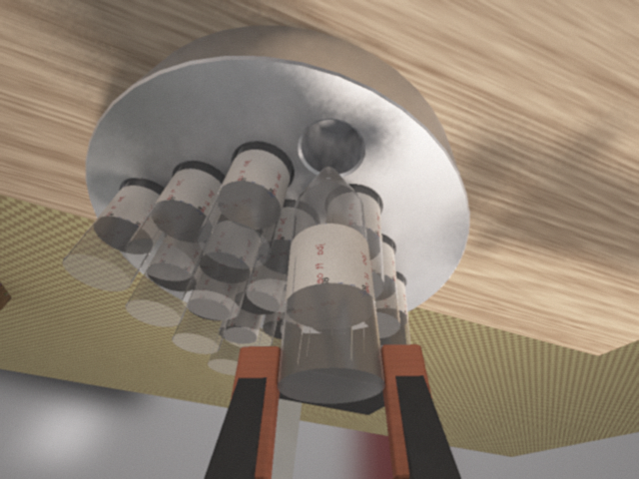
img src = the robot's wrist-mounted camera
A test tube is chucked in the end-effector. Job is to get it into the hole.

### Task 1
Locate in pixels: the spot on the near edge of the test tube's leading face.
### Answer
(329, 166)
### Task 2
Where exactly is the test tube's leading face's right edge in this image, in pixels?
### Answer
(336, 173)
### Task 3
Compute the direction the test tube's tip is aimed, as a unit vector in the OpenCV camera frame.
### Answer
[-0.01, -0.73, 0.68]
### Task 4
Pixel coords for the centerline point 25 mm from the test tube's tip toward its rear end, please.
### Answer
(329, 213)
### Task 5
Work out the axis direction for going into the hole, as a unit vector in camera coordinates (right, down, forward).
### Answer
[0.07, -0.72, 0.69]
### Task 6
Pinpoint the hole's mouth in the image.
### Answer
(331, 150)
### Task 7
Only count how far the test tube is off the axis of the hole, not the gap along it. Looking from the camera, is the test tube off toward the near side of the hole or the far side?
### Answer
Far side
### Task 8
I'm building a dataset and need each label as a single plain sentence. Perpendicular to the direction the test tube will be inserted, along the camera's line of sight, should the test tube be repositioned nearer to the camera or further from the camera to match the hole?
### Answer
It should be repositioned nearer to the camera.
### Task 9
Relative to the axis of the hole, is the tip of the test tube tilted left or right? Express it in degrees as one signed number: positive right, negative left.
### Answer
-5
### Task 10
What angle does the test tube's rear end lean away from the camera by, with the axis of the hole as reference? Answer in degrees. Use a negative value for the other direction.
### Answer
0
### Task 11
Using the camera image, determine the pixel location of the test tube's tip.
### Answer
(328, 173)
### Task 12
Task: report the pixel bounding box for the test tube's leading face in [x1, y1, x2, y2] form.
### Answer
[321, 166, 336, 179]
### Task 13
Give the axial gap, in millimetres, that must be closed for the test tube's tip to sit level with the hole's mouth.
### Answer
8.5 mm
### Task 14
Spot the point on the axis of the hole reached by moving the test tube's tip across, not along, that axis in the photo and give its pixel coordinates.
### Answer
(330, 161)
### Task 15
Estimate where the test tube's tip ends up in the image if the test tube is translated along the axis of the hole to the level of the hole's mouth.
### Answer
(330, 161)
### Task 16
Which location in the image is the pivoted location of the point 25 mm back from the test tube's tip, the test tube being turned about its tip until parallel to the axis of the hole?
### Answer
(323, 213)
